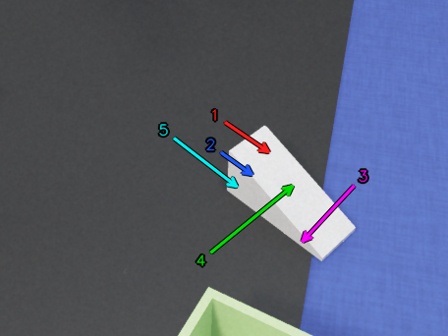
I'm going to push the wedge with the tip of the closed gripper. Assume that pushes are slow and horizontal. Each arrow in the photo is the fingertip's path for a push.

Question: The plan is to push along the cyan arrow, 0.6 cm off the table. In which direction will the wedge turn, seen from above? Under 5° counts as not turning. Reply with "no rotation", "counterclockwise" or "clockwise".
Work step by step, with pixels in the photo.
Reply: The push goes from [174, 138] to [236, 186].
In the photo, it goes mostly right.
The center of mass is at [277, 187]. Projected to the push's height, it's at [277, 193].
The push's line passes below the center of mass.
Pushing right, below the center of mass, turns it counterclockwise.
Answer: counterclockwise
